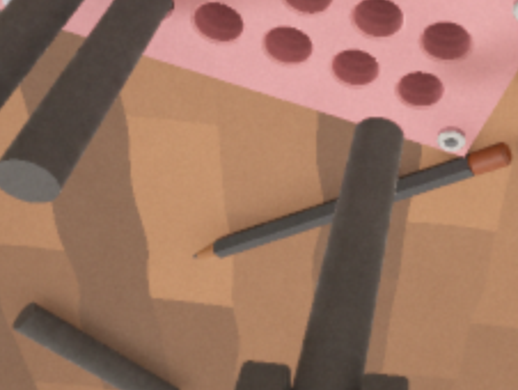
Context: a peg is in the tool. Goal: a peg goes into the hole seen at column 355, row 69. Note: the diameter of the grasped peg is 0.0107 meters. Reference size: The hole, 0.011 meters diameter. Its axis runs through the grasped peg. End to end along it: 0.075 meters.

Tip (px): [379, 134]
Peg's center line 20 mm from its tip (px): [363, 213]
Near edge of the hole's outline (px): [358, 51]
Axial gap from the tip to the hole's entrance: 17.2 mm
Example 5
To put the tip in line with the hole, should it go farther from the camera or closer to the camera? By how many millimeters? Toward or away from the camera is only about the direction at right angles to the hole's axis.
0.9 mm closer
